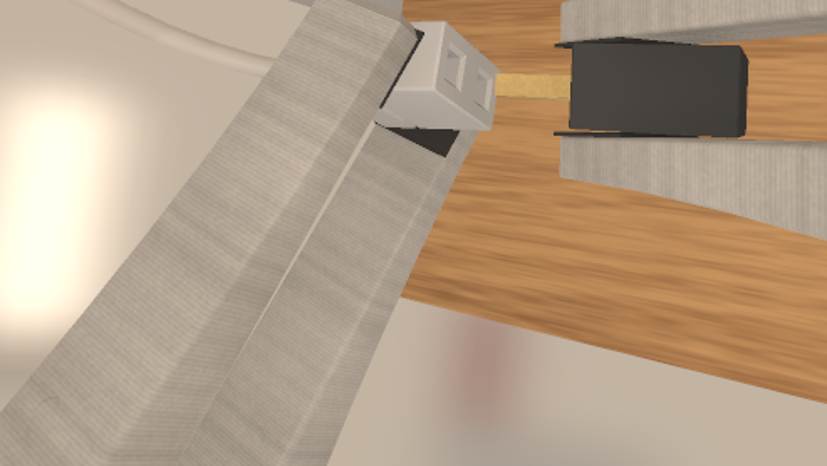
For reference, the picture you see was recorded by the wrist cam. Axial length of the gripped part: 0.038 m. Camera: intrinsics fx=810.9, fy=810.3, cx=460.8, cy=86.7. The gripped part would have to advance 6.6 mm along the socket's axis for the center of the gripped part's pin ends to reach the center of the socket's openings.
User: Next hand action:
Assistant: Tilt the gripped part's back end 4 degrees nearer to the camera, pivoting on its tip. Turn it 16 degrees clockwise, as seen from its back end. Move the gripped part 1 mm toward the top of the picture and 2 mm nearer to the camera. Then push it straight in.
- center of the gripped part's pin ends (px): (510, 86)
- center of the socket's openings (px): (470, 78)
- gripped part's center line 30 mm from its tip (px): (691, 93)
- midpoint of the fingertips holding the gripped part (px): (593, 91)
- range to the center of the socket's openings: 14.0 cm
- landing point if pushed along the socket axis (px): (475, 86)
